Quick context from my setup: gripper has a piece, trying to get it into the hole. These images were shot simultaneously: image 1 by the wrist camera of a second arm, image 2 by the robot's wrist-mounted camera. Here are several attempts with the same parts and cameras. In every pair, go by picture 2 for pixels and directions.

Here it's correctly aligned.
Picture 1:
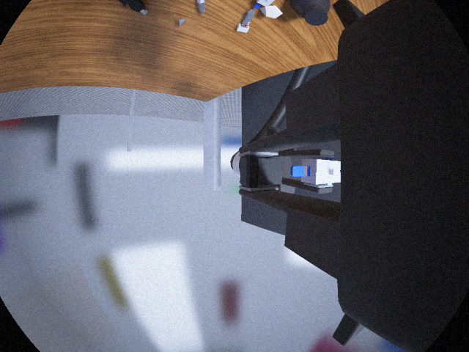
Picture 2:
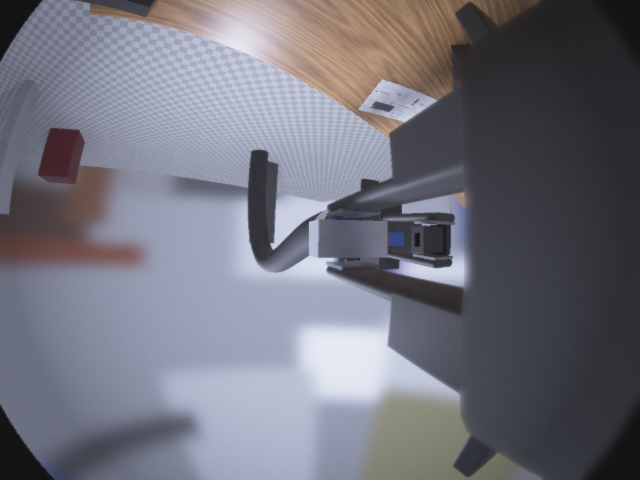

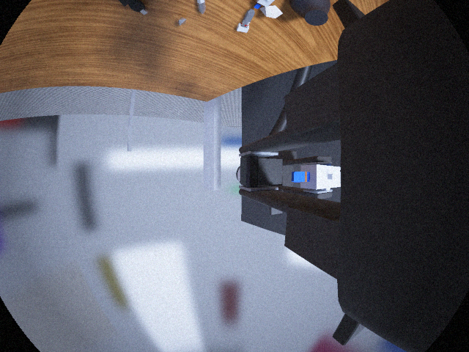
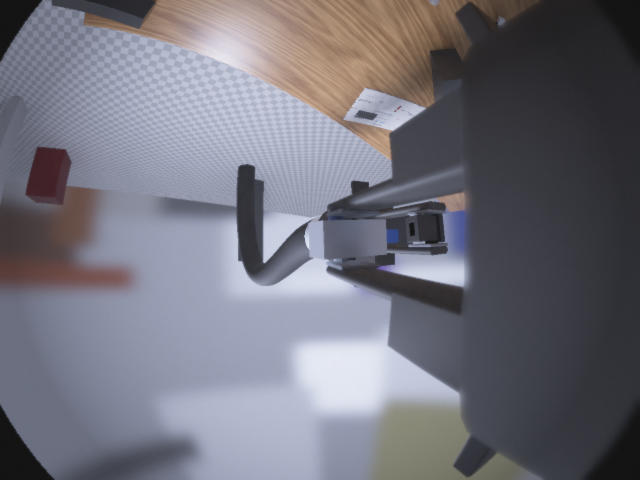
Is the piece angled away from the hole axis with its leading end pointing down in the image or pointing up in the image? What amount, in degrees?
1.1° up
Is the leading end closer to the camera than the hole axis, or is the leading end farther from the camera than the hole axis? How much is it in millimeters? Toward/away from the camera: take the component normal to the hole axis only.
0.4 mm farther
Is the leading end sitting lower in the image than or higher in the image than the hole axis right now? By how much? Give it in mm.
3.9 mm lower
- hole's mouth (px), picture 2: [412, 228]

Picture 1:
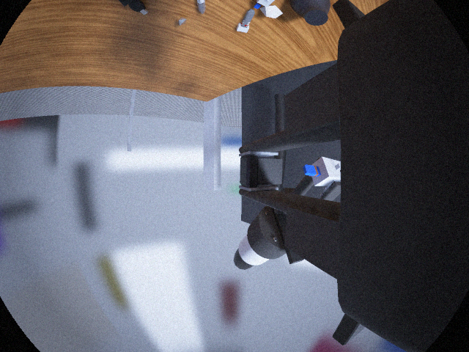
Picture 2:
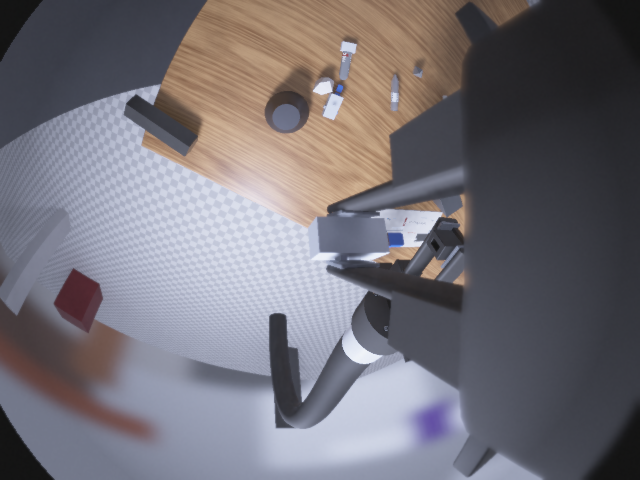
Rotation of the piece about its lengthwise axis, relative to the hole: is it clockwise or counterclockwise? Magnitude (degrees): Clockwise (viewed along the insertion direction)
32.2° clockwise
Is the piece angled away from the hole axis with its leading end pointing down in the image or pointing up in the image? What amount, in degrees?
1.2° up
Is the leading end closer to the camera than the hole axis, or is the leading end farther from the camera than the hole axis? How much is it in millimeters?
0.8 mm closer
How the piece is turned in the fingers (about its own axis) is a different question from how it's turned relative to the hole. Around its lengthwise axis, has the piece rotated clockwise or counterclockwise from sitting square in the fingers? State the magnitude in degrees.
16.2° counterclockwise
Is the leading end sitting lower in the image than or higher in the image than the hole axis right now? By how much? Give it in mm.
2.3 mm higher
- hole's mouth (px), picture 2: [435, 244]
